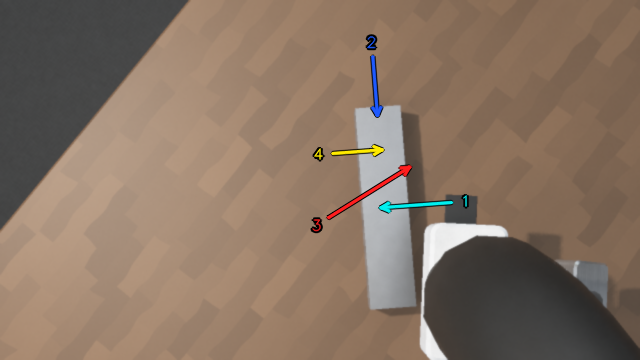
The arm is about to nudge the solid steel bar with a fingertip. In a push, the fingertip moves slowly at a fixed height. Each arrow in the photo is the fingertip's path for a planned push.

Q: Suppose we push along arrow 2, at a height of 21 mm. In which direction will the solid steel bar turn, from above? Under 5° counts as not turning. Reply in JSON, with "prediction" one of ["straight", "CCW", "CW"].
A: {"prediction": "straight"}
